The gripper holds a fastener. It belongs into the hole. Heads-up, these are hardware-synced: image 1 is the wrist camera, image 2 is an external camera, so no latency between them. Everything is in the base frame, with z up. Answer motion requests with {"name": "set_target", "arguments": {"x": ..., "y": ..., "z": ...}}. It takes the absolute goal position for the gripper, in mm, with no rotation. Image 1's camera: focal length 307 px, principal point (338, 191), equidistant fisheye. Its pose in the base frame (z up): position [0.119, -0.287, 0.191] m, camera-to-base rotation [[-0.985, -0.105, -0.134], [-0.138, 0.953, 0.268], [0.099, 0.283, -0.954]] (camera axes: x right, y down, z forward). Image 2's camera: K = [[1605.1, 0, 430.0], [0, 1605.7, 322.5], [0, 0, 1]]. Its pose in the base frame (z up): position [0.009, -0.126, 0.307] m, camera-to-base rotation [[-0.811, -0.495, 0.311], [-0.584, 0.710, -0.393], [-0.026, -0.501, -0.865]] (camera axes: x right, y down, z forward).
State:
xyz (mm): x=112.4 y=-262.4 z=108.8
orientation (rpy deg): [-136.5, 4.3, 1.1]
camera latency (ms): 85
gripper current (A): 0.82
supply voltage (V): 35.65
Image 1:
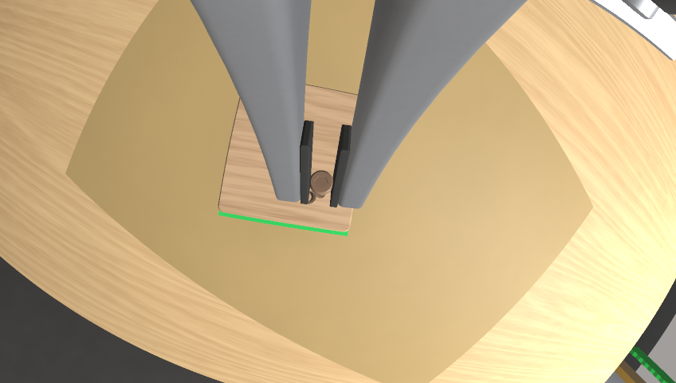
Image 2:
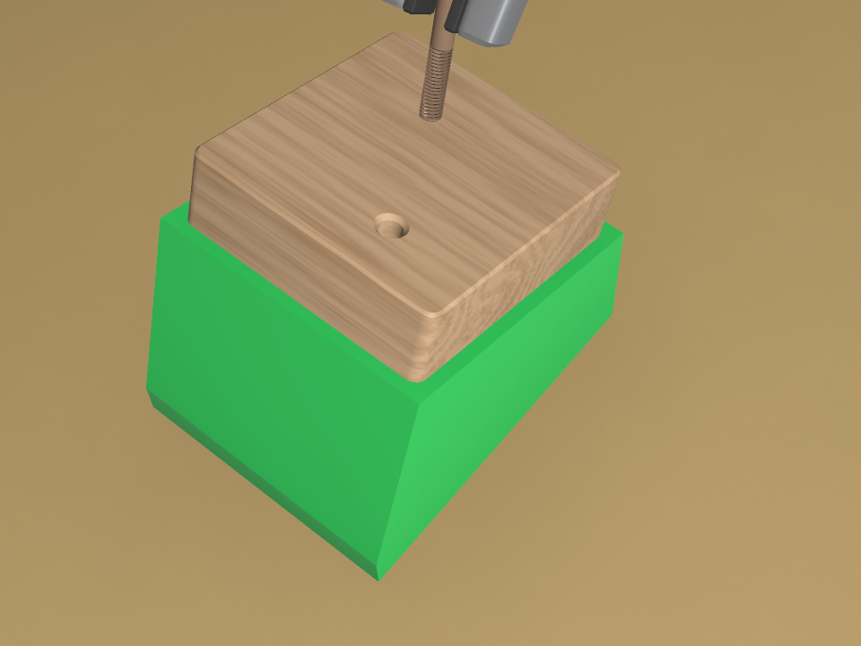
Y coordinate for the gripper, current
-262.4
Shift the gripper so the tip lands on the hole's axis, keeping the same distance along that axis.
{"name": "set_target", "arguments": {"x": 114.7, "y": -261.7, "z": 109.1}}
